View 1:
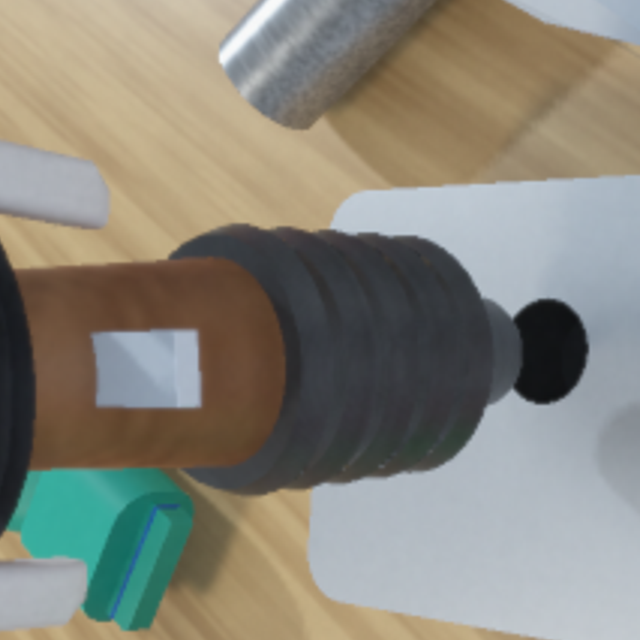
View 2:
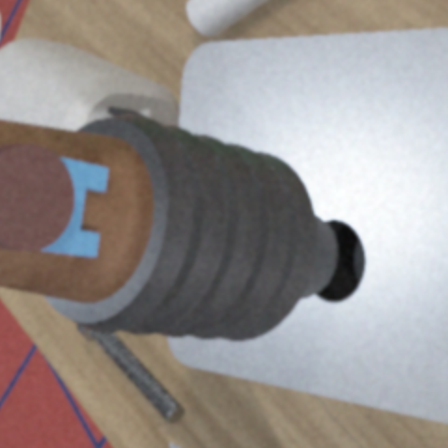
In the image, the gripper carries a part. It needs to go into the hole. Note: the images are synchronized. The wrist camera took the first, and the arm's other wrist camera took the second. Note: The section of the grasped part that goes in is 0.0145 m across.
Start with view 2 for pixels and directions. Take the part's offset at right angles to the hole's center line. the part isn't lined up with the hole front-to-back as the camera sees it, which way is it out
forward, toward the camera

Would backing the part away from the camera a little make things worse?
No

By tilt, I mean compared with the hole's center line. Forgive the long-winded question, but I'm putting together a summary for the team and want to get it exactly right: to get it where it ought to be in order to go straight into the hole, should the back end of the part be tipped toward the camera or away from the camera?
Away

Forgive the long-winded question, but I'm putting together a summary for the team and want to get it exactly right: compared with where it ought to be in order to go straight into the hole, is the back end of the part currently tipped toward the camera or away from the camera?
Toward

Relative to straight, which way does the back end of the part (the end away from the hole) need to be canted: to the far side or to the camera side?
Far side

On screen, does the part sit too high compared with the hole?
Yes

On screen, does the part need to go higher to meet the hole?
No

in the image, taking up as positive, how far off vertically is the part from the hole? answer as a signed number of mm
+0.8 mm

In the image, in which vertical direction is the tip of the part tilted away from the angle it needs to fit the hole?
Down

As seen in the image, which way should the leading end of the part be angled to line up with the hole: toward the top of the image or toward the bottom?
top
